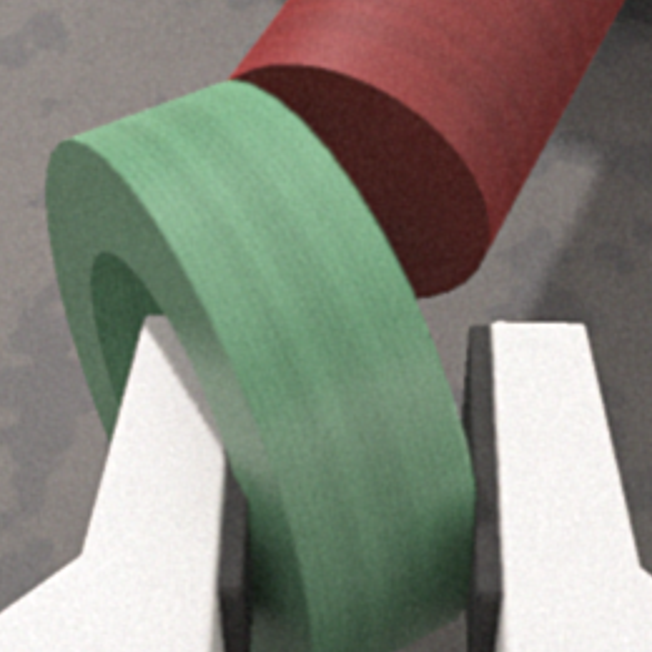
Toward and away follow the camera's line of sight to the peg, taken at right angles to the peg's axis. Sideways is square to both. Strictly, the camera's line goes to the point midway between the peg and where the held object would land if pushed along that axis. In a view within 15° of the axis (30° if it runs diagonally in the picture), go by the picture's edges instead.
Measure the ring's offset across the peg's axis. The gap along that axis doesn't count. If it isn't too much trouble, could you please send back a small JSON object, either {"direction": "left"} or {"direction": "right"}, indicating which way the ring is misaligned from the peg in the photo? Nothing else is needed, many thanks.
{"direction": "right"}

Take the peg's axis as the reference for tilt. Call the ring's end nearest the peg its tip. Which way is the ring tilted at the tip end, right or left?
Right

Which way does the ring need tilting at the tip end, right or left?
Left

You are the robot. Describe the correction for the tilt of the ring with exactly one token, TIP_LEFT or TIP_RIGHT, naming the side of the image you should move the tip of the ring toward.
TIP_LEFT

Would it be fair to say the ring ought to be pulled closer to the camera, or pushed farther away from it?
pulled
